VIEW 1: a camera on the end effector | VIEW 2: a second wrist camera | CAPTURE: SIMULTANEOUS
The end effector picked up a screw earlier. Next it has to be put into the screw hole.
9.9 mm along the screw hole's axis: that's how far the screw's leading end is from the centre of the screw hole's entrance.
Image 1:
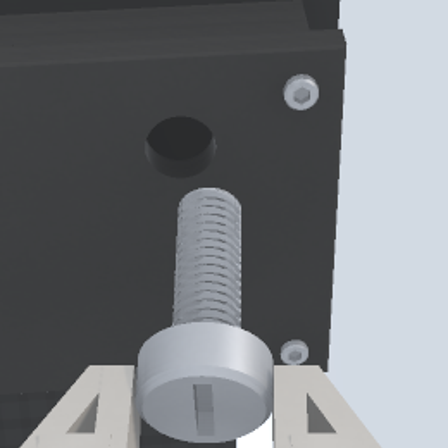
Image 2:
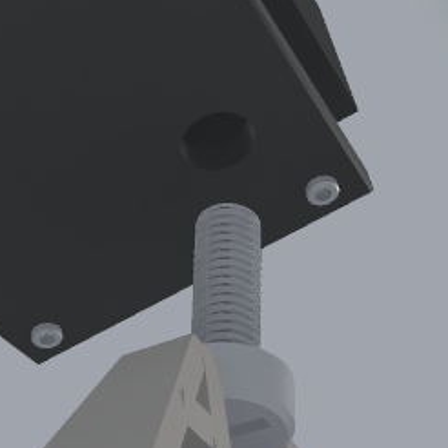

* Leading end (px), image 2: [228, 224]
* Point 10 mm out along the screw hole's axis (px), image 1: [184, 194]
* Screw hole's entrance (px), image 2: [217, 142]
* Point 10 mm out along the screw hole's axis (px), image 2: [234, 201]
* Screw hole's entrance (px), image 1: [180, 148]
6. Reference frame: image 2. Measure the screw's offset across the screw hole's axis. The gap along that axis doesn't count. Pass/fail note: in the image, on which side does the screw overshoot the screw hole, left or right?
Left
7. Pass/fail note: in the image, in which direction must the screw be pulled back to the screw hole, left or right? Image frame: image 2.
Right
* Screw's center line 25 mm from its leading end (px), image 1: [205, 376]
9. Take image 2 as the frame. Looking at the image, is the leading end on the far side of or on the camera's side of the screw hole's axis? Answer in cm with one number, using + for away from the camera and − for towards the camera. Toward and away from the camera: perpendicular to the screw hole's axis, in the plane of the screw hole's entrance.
0.36
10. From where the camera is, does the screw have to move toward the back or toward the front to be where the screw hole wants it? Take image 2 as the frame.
front
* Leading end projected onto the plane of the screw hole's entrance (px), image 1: [205, 163]
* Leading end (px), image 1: [209, 208]
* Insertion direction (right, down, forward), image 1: [-0.09, -0.74, 0.66]
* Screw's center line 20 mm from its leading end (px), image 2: [225, 360]
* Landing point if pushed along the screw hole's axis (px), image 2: [212, 166]
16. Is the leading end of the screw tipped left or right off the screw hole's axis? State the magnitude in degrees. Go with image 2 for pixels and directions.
Right, 12 degrees
